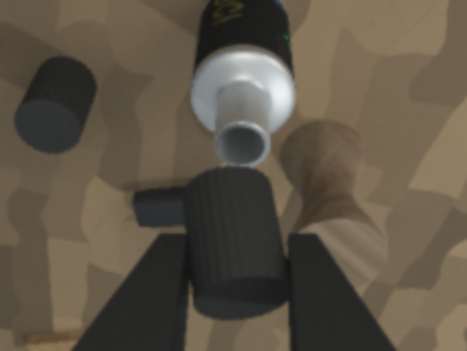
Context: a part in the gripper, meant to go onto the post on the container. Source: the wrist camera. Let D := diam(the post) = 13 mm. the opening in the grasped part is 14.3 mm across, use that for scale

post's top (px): (241,146)
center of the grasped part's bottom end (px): (226,192)
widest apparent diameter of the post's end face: 56 px
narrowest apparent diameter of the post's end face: 46 px
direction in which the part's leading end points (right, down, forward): [-0.15, -0.82, 0.56]
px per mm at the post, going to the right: 4.3
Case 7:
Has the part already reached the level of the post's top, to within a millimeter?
no
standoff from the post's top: 12.0 mm
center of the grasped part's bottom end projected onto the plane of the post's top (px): (228,159)
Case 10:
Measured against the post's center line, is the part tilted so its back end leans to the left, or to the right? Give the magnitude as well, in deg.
right, 9°
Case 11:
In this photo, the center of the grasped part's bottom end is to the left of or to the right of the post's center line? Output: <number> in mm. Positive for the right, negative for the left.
-2.9
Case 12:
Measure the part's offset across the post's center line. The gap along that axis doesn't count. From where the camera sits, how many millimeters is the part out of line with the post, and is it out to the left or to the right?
2.9 mm, to the left
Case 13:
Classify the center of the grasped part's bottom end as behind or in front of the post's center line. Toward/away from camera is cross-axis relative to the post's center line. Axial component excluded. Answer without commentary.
behind
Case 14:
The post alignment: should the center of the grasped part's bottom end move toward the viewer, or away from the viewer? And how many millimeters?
toward, 4.0 mm
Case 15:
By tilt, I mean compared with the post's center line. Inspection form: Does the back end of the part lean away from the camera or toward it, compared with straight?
The back end leans 15° away from the camera.
